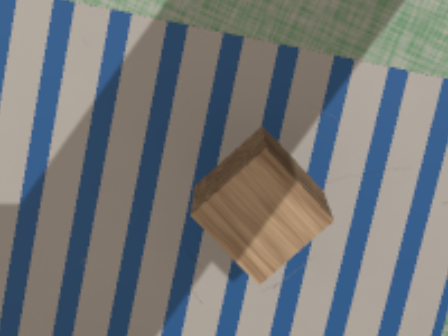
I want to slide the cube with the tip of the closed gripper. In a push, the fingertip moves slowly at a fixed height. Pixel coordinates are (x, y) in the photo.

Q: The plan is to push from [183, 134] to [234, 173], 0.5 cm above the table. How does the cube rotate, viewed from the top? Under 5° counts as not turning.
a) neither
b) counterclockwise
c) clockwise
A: a
